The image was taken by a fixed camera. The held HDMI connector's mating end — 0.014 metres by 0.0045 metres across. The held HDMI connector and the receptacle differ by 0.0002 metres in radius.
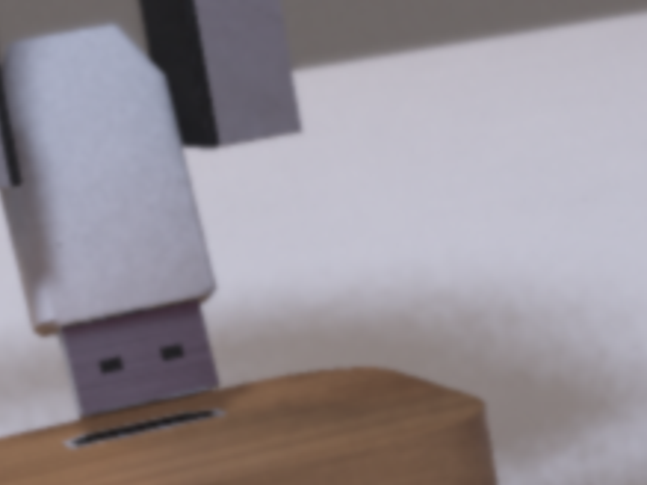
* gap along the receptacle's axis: 2.0 mm
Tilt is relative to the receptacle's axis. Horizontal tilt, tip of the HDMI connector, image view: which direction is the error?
Right
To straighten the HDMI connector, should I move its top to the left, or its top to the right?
Top to the right
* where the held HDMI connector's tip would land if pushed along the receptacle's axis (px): (151, 424)
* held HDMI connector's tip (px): (147, 404)
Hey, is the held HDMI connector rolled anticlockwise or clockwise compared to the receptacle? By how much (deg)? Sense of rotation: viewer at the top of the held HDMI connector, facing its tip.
clockwise, 1°
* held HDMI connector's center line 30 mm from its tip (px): (76, 109)
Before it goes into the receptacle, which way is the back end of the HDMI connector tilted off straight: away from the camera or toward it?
The back end is tilted 15° away from the camera.
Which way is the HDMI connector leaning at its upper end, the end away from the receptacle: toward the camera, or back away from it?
Back away from it
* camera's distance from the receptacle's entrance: 27.1 cm
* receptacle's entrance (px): (142, 427)
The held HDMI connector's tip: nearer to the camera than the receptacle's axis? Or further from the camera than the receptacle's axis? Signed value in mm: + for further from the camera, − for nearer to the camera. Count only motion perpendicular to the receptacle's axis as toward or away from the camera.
0.8
